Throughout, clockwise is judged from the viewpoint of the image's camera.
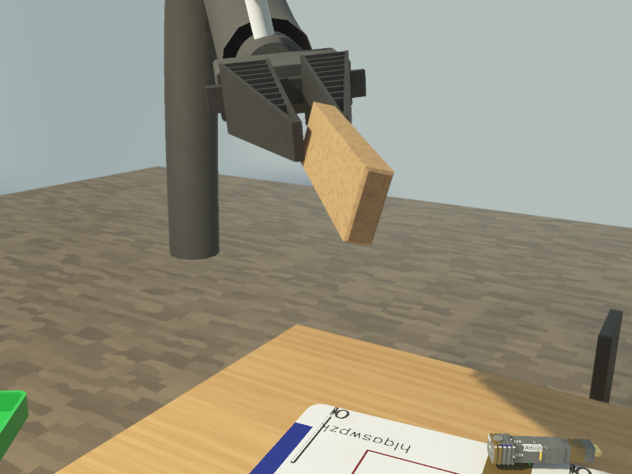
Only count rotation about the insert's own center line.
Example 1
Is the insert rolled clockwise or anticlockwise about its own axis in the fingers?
clockwise
